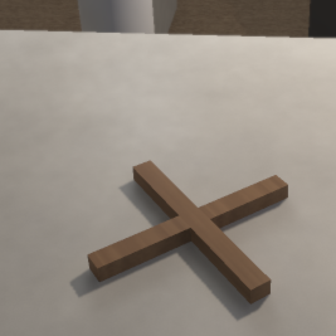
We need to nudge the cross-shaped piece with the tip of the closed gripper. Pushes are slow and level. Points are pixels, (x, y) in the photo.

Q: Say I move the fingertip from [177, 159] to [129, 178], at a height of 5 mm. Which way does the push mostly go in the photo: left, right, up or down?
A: left

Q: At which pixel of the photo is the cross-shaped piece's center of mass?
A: [194, 224]

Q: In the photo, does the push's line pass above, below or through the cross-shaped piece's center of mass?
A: Above it

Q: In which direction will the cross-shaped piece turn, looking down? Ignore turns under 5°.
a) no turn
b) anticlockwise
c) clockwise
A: b
